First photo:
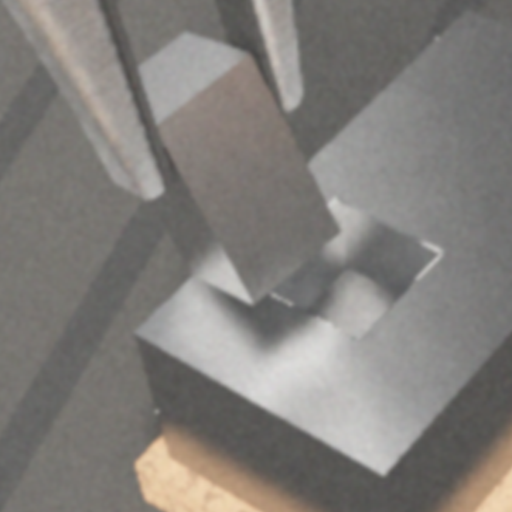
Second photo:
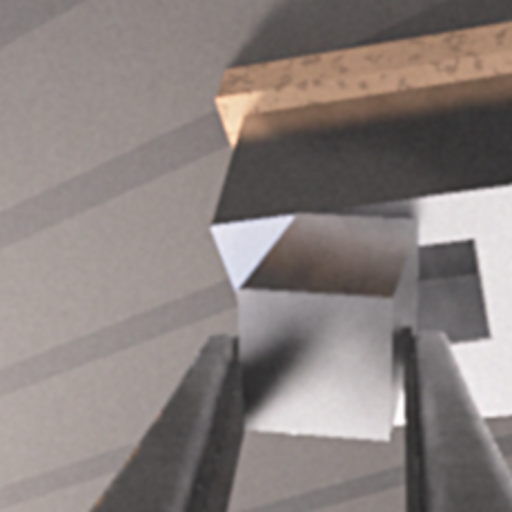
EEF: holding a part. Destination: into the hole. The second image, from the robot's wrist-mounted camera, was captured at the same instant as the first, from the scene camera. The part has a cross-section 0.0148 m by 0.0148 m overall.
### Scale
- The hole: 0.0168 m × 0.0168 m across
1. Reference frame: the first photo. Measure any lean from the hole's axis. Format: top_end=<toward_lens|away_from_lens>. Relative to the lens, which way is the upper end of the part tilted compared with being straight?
top_end=away_from_lens
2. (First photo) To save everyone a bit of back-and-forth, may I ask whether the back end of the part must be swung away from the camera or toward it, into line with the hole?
Toward
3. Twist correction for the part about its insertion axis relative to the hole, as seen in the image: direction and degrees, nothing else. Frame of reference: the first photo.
counterclockwise 10°
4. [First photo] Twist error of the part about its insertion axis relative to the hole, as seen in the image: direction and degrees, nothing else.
clockwise 10°
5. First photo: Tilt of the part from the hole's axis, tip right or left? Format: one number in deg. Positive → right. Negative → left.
15
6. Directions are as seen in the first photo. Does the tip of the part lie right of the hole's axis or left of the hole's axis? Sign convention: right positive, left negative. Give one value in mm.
-10
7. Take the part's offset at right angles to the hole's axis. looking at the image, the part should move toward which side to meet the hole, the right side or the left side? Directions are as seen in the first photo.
the right side
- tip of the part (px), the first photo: (265, 253)
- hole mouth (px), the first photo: (347, 266)
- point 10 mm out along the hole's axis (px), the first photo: (338, 213)
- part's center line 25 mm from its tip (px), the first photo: (179, 93)
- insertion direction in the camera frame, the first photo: [0.05, 0.67, 0.74]
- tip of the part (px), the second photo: (357, 275)
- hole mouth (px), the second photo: (417, 299)
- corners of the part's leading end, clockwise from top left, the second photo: (297, 213), (419, 219), (416, 335), (298, 327)
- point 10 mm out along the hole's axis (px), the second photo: (415, 354)
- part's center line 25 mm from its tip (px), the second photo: (319, 356)
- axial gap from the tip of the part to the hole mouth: 3 mm
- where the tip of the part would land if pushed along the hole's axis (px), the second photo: (359, 257)
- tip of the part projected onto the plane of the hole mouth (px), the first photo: (269, 270)
